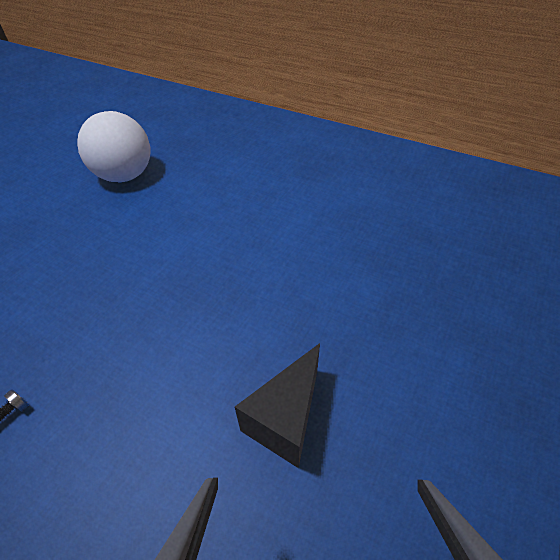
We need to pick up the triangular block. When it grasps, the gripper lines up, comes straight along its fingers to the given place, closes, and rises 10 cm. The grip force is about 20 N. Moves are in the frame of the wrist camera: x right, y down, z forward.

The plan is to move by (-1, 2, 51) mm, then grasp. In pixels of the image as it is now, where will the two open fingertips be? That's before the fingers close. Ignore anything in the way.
(232, 435) and (381, 436)

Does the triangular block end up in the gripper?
No.
